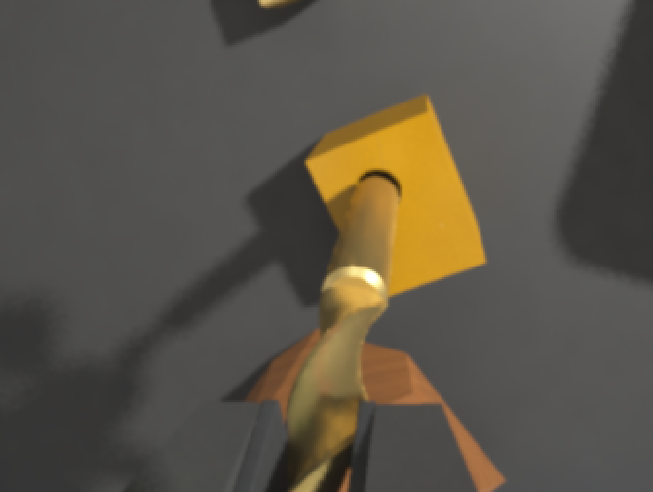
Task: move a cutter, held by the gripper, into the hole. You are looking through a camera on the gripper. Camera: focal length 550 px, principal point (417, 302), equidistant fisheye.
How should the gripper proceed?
It's lined up and straight, so push it straight in.
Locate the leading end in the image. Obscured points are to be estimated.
(375, 196)
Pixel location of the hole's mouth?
(376, 192)
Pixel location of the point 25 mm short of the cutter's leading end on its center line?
(364, 247)
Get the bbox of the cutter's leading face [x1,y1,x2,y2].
[358, 179, 393, 213]
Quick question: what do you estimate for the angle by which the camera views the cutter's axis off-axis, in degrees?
20
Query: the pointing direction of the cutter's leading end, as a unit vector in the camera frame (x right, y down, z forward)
[0.00, -0.51, 0.86]
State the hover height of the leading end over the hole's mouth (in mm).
2.9
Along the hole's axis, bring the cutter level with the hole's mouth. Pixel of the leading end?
(376, 192)
